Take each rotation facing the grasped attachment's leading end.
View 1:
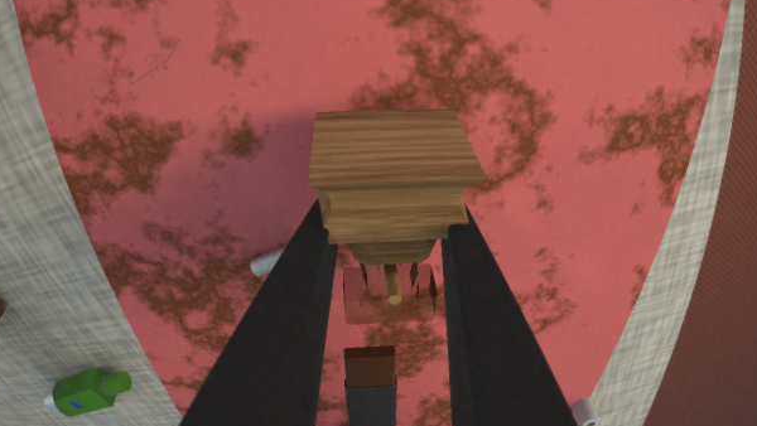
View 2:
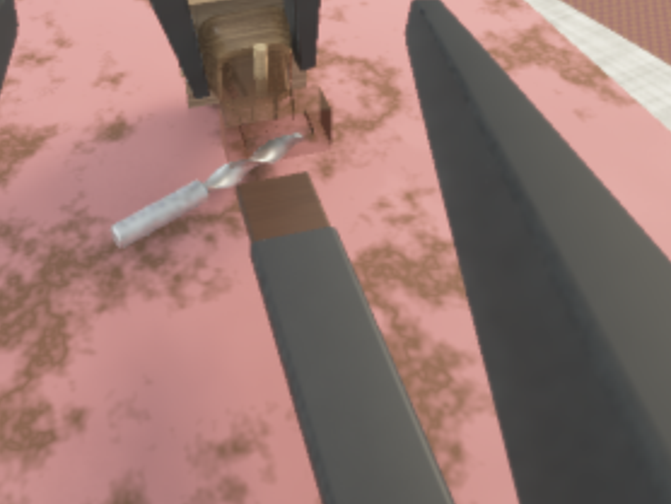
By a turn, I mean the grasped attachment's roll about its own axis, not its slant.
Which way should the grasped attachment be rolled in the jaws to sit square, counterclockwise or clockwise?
counterclockwise
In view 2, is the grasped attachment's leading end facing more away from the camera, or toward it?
toward
